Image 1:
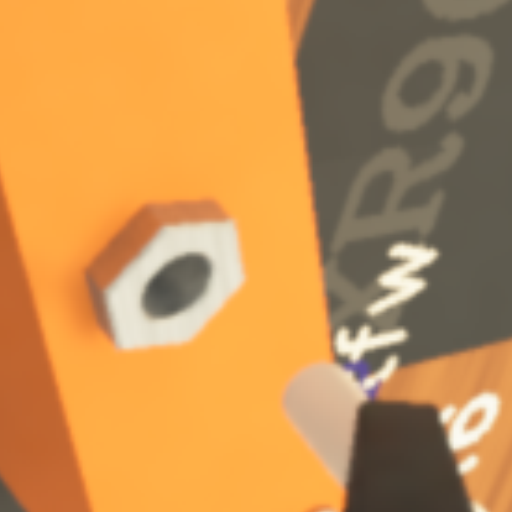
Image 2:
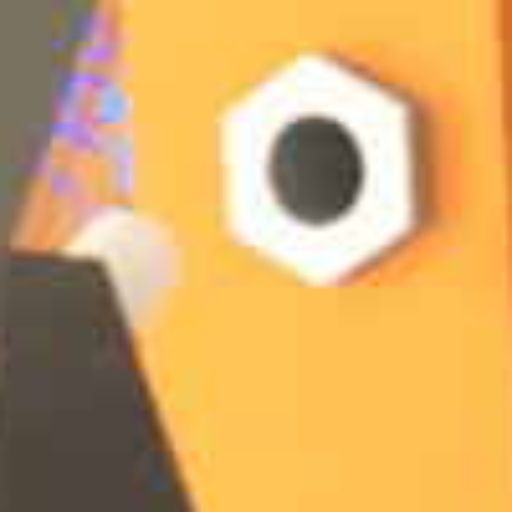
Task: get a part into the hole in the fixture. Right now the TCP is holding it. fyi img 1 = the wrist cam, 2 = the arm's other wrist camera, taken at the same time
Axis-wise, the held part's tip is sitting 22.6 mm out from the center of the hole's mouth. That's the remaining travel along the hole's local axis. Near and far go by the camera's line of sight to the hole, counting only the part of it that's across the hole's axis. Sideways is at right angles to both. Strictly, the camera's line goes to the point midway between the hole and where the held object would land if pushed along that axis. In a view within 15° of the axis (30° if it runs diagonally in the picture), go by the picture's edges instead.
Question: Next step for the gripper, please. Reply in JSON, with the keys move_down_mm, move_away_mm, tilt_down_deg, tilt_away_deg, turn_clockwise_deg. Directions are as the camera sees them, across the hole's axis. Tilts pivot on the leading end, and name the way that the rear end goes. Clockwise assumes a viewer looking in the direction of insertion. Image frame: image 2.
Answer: {"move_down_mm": -4.3, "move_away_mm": -2.0, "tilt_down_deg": -20, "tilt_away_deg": 7, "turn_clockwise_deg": 0}
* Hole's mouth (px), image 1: (178, 288)
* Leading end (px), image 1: (317, 395)
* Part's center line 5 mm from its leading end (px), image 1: (337, 421)
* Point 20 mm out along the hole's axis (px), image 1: (291, 416)
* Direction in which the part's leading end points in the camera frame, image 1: [-0.40, -0.42, 0.82]
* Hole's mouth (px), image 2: (314, 170)
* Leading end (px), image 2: (131, 258)
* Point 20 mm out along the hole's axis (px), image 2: (168, 188)
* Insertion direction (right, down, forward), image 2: [0.55, -0.04, 0.83]
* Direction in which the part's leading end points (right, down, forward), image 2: [0.37, -0.36, 0.86]
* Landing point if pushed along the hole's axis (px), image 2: (298, 232)
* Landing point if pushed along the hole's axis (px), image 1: (185, 250)

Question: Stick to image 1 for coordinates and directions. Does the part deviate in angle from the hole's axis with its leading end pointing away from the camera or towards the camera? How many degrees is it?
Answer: 21 deg away

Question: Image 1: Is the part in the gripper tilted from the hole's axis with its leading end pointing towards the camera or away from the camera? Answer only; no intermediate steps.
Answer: Away
